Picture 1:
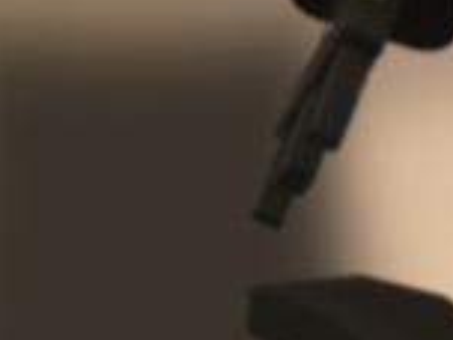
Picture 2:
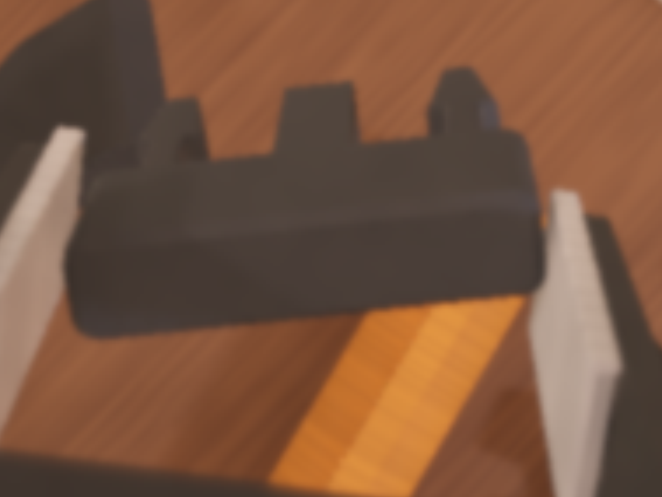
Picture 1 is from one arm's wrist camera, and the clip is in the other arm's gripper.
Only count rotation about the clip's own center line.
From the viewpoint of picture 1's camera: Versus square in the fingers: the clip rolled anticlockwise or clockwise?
Clockwise

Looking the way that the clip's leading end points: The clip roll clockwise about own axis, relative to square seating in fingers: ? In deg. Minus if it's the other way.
-14

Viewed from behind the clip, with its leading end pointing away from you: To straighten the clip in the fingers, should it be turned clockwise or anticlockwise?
Clockwise

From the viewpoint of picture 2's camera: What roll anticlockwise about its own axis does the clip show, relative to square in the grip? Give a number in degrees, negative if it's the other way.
14
